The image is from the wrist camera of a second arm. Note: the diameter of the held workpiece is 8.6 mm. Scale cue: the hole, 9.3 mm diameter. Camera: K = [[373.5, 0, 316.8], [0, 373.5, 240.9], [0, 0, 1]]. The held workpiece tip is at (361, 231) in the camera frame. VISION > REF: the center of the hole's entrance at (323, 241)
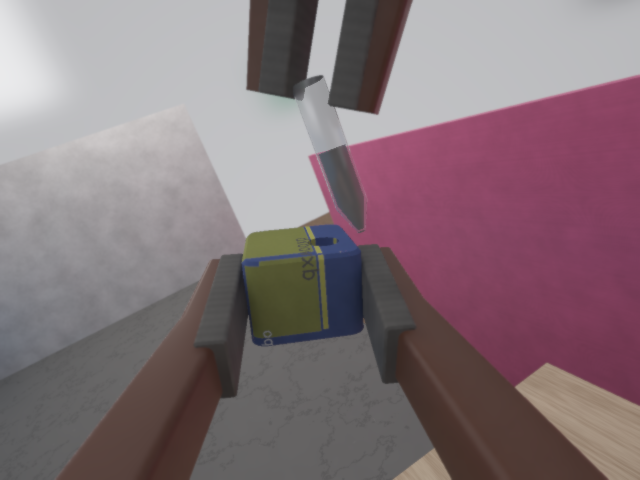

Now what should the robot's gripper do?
Tilt the held workpiece's rear end 17° right and 4° closer to the camera, pivoting on its tip. Shift the held workpiece 10.9 mm left and 8.3 mm farther from the camera. Then slide it straight in.
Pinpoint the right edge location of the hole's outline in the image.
(339, 240)
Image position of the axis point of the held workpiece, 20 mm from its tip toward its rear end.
(335, 159)
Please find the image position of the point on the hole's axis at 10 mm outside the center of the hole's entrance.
(321, 208)
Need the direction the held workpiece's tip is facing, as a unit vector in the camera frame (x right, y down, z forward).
[0.36, 0.92, 0.18]
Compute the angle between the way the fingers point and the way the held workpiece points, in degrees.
32
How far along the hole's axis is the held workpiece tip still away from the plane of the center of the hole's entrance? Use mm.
4.6 mm
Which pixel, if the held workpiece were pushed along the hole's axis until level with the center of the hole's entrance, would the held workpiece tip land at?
(362, 248)
